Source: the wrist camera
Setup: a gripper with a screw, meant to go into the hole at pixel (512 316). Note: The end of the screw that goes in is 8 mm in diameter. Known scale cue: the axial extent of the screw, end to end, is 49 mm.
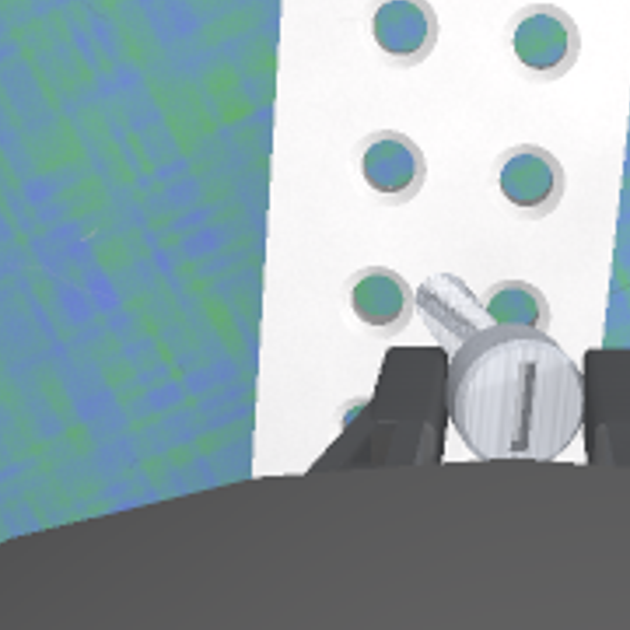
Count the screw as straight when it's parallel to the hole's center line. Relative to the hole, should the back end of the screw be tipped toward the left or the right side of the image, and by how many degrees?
Toward the left side, 13.6 degrees
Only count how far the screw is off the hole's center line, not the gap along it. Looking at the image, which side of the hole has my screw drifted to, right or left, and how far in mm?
Left, 10.0 mm
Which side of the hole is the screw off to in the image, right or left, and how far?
Left, 10.0 mm
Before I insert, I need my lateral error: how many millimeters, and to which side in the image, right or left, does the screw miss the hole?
10.0 mm, left
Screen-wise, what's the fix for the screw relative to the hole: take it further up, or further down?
Take it further down on the screen.
